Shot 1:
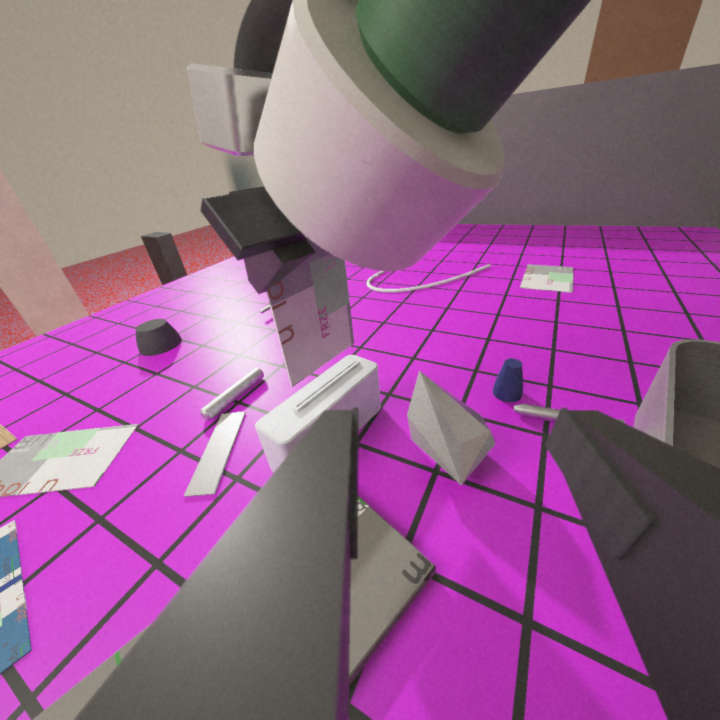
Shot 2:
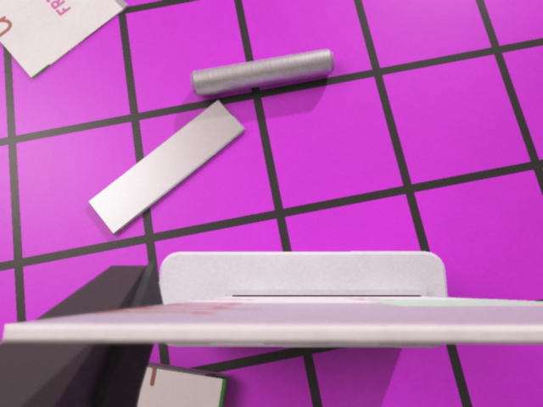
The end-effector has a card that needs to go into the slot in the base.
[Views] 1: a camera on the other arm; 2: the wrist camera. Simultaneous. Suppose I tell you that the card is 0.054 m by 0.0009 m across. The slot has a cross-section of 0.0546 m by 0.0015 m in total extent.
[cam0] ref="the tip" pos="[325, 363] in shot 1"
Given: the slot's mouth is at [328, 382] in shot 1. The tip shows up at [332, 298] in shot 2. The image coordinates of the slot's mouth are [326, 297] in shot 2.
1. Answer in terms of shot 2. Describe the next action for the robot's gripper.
It's lined up and straight, so push it straight in.
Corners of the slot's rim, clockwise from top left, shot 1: [296, 405], [354, 361], [356, 361], [298, 406]
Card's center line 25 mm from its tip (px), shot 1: [319, 326]
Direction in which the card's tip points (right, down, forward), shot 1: [0.09, 0.83, 0.56]
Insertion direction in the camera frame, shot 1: [0.09, 0.83, 0.55]
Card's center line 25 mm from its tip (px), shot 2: [347, 301]
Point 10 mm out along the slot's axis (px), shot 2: [330, 298]
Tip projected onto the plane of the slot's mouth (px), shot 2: [326, 297]
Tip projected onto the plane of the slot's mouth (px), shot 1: [328, 382]
